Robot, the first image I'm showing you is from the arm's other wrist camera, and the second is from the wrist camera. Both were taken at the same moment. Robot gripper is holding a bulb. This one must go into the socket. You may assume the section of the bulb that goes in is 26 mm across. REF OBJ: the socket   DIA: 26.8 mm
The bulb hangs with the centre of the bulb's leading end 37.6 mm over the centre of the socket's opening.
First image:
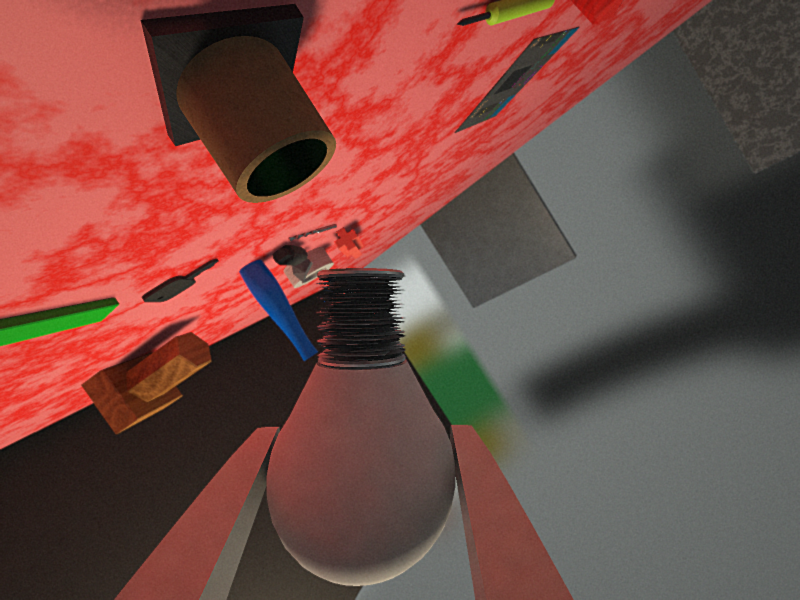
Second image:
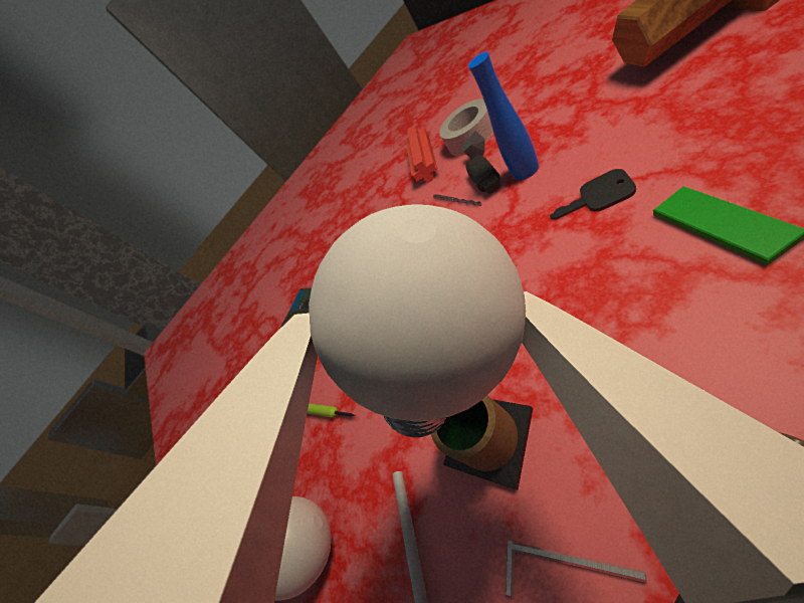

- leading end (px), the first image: [361, 271]
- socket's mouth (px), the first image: [288, 169]
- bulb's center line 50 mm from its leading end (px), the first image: [363, 443]
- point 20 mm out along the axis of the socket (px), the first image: [325, 226]
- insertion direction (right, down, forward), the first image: [-0.54, -0.84, -0.05]
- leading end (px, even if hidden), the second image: [415, 405]
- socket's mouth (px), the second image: [460, 419]
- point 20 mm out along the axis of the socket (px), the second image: [439, 405]
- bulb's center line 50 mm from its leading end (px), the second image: [415, 329]
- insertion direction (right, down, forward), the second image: [0.55, 0.50, 0.66]
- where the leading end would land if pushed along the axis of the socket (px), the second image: [459, 432]
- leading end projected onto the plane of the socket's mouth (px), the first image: [288, 159]
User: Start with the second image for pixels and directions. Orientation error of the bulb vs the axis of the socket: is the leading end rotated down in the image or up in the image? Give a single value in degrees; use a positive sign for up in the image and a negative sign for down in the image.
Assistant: -21
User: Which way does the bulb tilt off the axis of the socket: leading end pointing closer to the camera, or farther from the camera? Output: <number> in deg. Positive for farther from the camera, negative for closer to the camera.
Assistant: +25
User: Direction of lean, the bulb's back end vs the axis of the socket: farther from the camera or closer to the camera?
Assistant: closer
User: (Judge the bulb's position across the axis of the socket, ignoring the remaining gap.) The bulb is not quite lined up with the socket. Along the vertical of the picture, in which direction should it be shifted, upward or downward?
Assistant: Upward
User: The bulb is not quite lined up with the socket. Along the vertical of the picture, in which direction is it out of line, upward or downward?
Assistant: Downward
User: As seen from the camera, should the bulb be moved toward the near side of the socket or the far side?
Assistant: far
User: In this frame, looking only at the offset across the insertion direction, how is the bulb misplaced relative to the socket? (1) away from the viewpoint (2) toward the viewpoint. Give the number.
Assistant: 2
